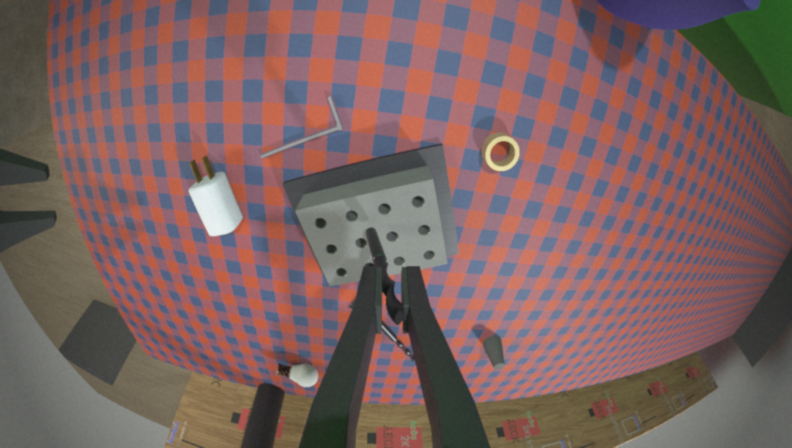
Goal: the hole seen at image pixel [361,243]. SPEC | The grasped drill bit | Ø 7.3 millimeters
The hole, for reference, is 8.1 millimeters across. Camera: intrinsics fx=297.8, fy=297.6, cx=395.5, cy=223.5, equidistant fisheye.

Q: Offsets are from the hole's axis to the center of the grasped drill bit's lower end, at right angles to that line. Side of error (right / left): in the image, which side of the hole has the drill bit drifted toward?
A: Right

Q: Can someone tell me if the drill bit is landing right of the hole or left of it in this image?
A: It's landing right of it.

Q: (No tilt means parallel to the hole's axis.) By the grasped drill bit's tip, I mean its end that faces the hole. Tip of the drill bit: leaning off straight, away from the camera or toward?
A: Away

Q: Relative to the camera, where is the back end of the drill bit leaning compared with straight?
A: Toward the camera

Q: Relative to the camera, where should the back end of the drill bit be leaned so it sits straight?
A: Away from the camera

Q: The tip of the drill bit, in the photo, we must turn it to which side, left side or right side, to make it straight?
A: right

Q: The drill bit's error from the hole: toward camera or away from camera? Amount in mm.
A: Toward camera, 13.9 mm.

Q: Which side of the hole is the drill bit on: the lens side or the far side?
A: the lens side

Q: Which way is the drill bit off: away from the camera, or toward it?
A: toward
